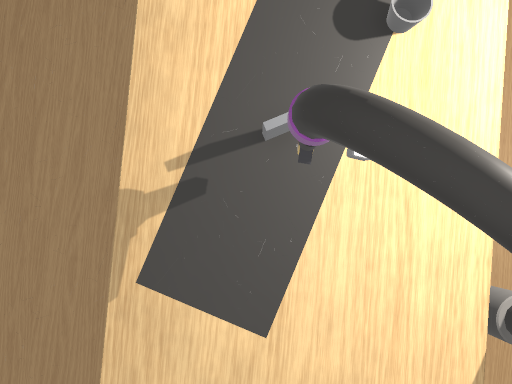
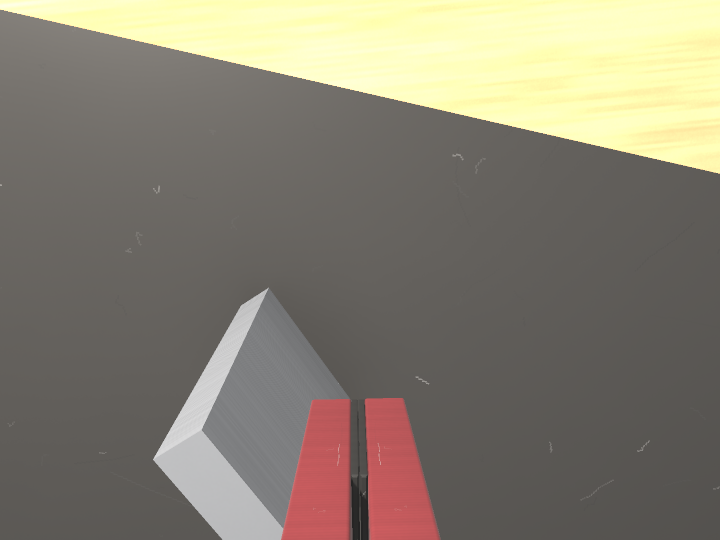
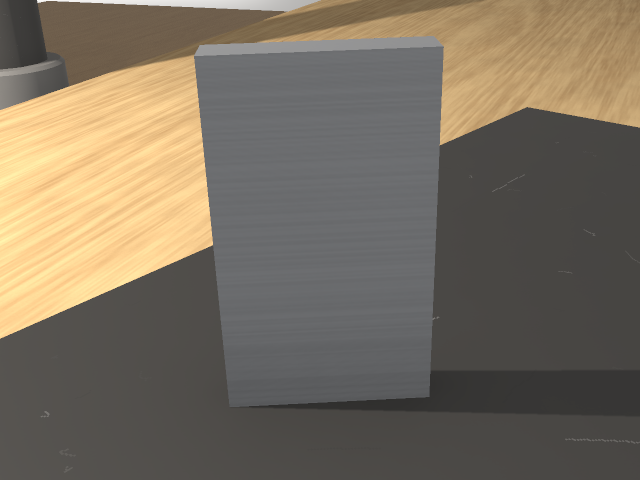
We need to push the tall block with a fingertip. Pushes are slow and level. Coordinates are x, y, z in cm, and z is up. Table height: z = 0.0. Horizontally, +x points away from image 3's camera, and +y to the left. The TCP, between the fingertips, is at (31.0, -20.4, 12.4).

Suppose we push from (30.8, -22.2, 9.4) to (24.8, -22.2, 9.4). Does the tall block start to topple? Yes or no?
Yes
